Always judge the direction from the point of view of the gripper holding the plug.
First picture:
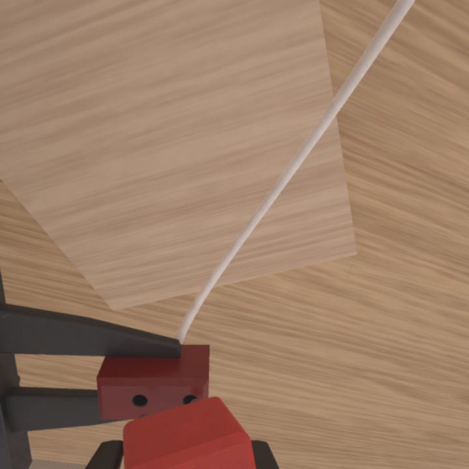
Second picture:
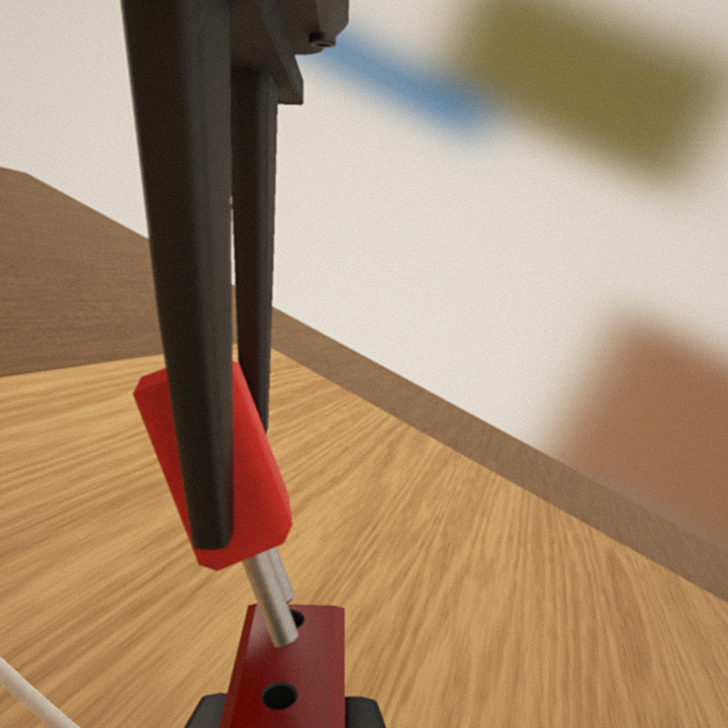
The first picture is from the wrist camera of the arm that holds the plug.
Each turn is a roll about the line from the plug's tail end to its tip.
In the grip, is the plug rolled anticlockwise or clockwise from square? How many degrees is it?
Anticlockwise, 12°
